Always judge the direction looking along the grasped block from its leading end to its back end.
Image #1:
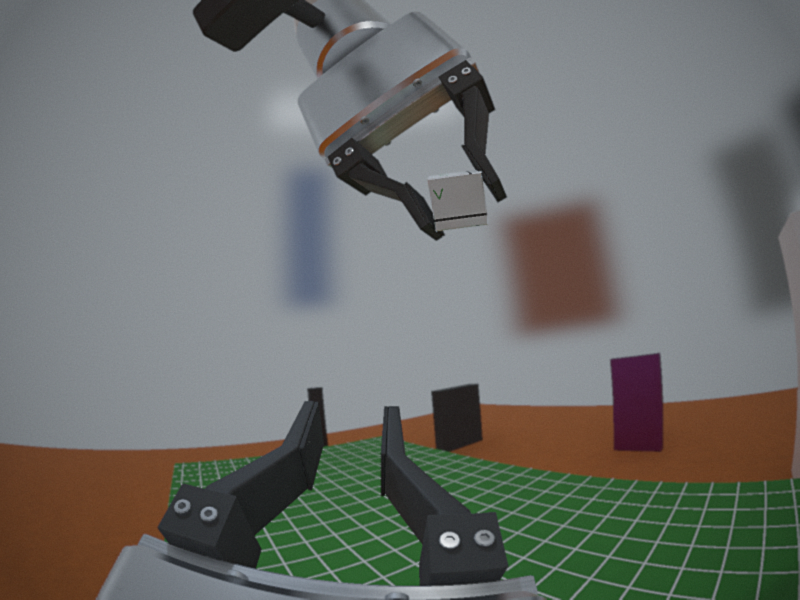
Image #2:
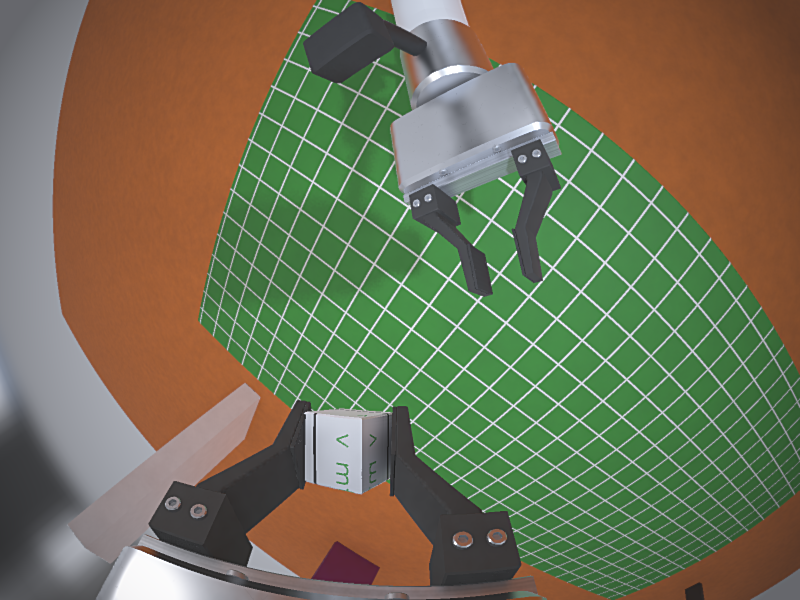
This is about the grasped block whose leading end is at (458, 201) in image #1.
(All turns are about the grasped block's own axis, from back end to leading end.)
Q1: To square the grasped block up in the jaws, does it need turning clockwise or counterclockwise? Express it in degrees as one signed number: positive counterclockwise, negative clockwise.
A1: 25
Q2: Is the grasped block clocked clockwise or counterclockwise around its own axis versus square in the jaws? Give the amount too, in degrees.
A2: clockwise, 25°
